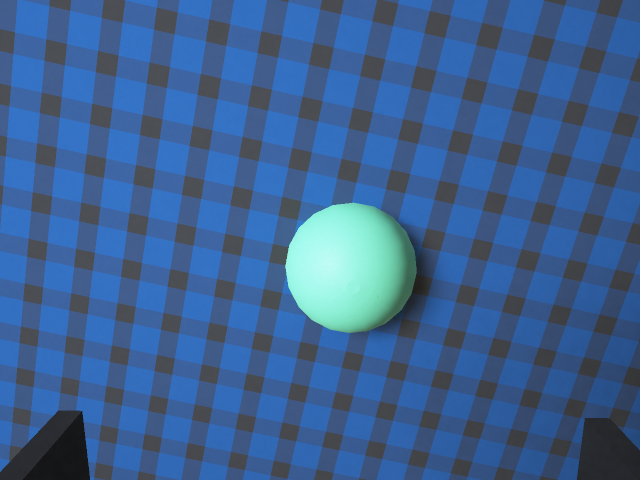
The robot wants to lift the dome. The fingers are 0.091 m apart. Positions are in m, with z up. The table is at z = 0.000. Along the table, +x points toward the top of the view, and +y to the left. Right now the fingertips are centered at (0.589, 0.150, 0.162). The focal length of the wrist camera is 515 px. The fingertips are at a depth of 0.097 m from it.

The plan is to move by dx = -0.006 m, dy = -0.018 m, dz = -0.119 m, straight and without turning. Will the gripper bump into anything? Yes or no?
No

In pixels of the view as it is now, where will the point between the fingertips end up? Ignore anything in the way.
(374, 289)

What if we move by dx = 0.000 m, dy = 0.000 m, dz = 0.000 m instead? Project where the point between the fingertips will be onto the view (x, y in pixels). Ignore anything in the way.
(330, 457)

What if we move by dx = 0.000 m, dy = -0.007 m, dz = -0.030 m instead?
(360, 378)

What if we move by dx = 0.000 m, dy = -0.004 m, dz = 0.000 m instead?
(349, 456)

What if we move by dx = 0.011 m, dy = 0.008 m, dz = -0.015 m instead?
(292, 365)

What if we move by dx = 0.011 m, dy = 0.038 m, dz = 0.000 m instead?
(123, 403)

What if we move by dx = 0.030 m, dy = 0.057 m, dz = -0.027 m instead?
(82, 260)
